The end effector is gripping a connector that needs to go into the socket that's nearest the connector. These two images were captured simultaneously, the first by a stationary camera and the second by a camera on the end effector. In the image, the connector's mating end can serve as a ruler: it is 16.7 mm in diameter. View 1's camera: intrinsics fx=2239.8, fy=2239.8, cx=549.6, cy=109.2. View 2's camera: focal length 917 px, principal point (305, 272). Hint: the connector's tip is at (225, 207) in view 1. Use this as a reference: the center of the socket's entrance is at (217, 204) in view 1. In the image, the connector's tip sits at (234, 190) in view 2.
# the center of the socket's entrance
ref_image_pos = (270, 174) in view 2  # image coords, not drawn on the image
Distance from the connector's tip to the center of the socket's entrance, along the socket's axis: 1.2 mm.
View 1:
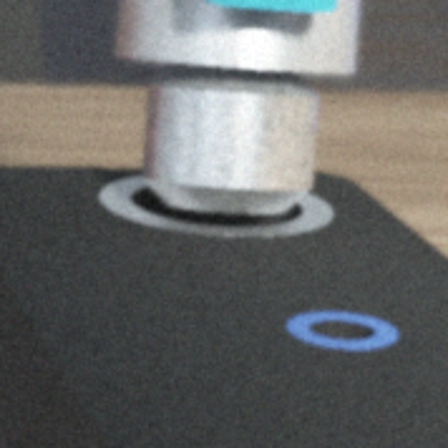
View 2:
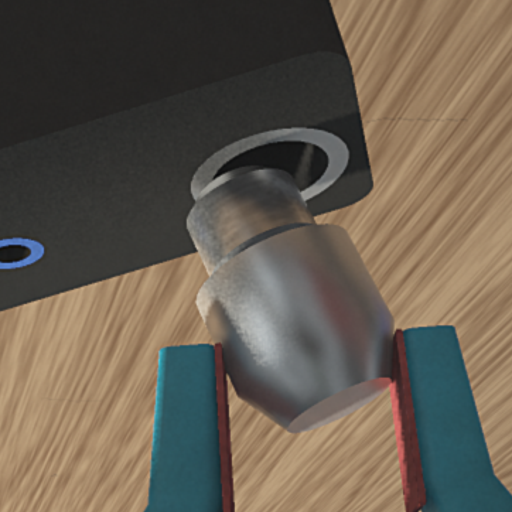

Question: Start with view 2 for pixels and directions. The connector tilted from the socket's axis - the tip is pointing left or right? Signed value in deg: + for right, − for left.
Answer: -11
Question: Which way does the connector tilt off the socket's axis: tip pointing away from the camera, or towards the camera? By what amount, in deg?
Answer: Towards, 1°
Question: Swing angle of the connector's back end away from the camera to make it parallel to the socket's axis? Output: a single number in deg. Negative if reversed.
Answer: -1
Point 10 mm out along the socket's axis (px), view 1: (226, 107)
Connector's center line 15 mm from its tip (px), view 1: (236, 55)
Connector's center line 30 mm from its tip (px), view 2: (323, 373)
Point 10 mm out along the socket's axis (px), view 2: (287, 234)
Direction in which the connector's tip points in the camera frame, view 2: [-0.42, -0.84, 0.35]
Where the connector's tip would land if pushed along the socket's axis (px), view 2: (232, 183)
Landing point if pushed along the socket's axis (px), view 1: (224, 219)
